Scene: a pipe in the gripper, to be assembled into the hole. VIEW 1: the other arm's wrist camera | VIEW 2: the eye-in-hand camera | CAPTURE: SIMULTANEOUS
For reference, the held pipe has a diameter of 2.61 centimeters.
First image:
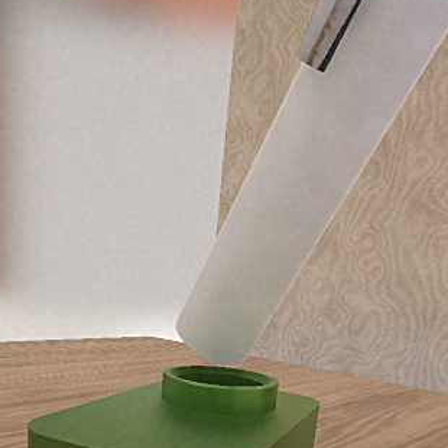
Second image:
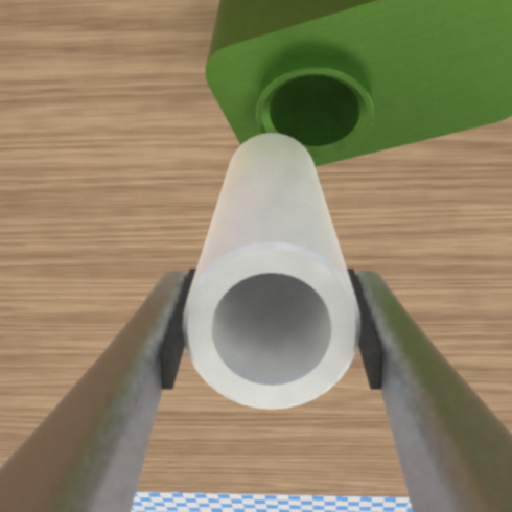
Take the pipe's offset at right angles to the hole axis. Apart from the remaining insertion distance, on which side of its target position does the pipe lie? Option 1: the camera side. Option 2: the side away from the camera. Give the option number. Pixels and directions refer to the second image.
2

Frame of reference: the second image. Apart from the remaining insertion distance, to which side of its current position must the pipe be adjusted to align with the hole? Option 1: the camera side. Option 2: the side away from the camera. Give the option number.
1

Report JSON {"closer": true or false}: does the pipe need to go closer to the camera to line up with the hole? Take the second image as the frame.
{"closer": true}

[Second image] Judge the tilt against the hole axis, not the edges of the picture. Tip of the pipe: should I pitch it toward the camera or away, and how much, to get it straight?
Toward, 31°

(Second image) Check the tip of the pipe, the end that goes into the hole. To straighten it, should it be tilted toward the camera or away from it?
Toward the camera

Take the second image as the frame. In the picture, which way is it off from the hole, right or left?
left

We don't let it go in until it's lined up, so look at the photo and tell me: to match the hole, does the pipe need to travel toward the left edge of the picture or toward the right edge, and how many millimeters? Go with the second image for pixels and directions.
Toward the right edge, 12.1 mm

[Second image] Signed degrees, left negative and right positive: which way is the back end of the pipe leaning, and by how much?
+2°

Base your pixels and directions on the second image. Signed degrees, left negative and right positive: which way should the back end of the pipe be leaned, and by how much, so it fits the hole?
-2°
